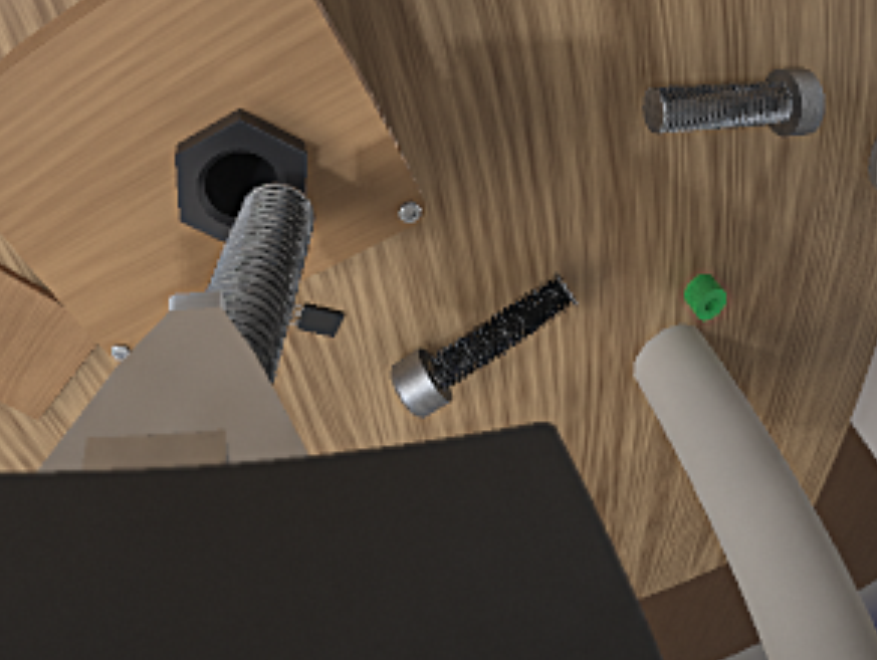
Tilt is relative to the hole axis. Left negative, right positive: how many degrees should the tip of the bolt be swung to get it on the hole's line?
-12°
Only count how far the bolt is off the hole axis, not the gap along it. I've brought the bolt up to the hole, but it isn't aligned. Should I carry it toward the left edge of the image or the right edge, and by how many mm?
The left edge, 10 mm
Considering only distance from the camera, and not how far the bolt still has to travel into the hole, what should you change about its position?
Move it closer to the camera
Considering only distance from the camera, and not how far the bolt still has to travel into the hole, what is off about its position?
It is too far from the camera
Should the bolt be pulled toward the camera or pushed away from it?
pulled
